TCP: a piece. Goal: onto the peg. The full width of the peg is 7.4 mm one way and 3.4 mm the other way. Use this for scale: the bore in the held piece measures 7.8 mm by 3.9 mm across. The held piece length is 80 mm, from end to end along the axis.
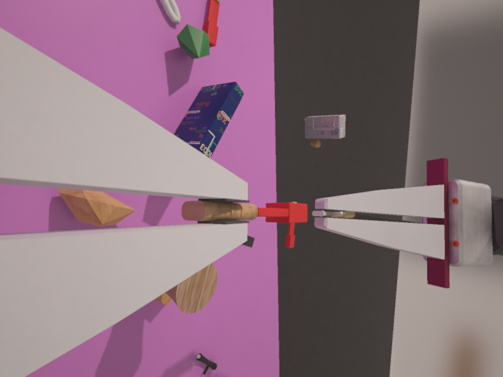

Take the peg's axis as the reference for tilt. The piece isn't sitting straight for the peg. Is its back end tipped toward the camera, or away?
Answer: Away
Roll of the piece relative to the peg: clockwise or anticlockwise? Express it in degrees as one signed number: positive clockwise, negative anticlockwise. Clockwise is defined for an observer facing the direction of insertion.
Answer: 0
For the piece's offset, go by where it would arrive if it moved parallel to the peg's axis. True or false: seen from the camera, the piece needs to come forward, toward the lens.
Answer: True
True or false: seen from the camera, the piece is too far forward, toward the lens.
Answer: False
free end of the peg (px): [317, 213]
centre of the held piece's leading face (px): [295, 213]
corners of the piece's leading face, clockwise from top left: [284, 204], [307, 204], [307, 222], [284, 221]
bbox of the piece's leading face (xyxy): [284, 204, 307, 222]
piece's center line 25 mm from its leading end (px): [273, 212]
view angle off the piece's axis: 27 degrees
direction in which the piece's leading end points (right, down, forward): [0.58, 0.08, 0.81]
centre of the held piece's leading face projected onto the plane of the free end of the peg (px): [309, 213]
